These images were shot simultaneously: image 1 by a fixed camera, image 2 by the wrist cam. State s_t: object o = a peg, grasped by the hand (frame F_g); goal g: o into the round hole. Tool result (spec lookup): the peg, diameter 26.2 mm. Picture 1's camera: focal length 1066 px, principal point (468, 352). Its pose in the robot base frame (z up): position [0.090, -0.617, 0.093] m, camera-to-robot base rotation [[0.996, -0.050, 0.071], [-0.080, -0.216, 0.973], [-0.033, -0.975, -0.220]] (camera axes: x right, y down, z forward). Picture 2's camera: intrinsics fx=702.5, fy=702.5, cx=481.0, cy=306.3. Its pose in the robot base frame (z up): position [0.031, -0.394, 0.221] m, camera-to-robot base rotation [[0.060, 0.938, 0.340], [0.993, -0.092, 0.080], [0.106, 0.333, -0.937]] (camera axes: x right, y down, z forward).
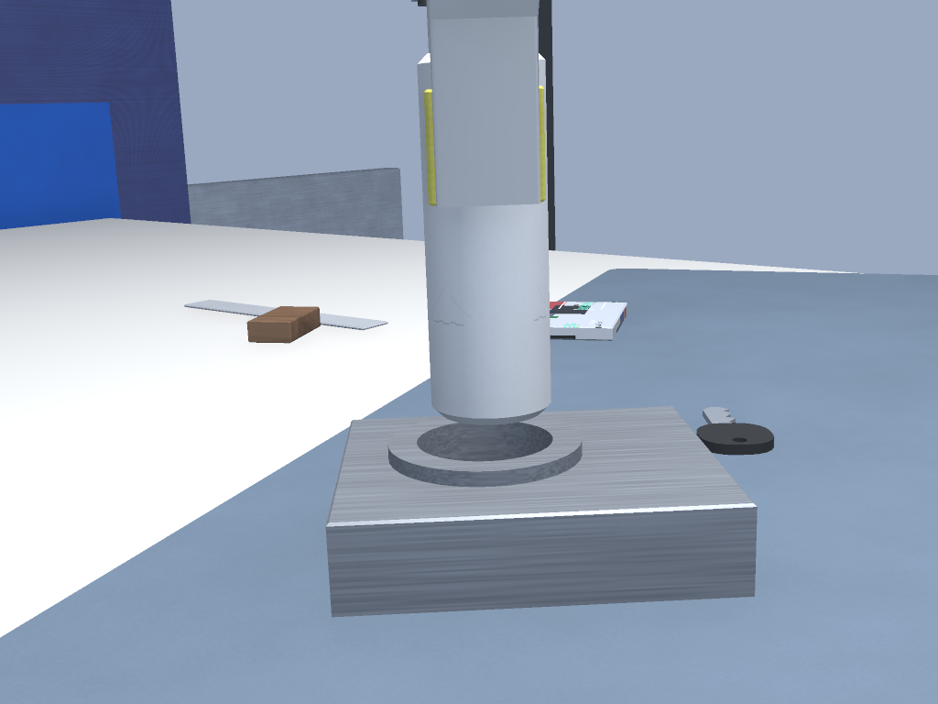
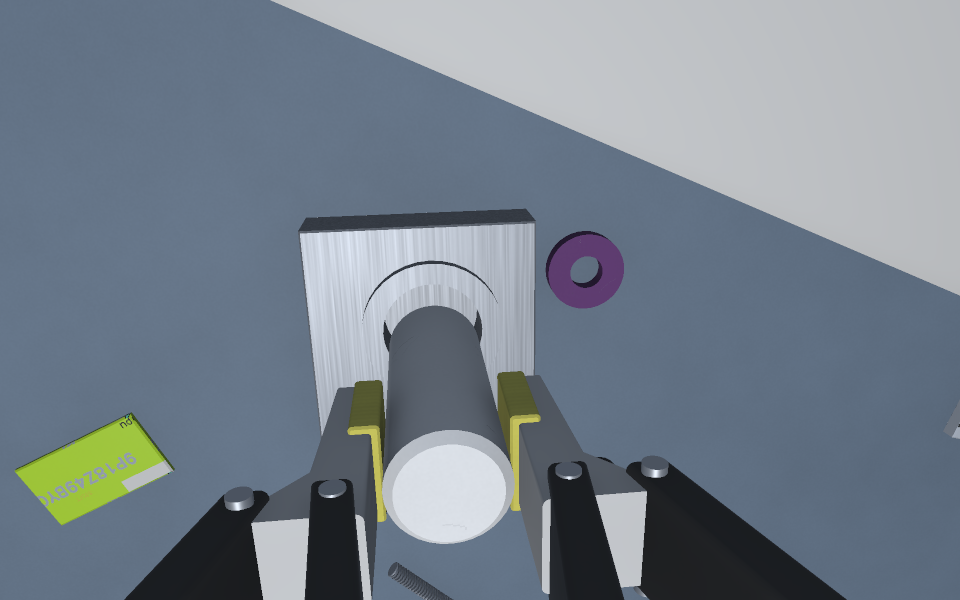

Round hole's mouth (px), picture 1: (484, 439)
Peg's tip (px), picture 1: (491, 410)
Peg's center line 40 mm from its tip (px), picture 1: (486, 227)
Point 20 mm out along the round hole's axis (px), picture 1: (481, 351)
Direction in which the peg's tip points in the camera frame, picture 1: [0.03, 0.97, 0.22]
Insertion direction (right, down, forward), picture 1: [0.03, 0.98, 0.22]
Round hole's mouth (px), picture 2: (433, 331)
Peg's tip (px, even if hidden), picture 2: (434, 345)
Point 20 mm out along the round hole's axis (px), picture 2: (436, 357)
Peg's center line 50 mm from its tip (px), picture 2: (442, 429)
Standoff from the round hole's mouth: 7 mm
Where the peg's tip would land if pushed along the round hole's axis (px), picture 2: (433, 336)
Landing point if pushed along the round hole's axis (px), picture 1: (492, 439)
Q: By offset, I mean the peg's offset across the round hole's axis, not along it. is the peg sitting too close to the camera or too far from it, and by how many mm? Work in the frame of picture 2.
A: too far from the camera, 2 mm
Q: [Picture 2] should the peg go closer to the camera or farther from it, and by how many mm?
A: closer to the camera, 2 mm
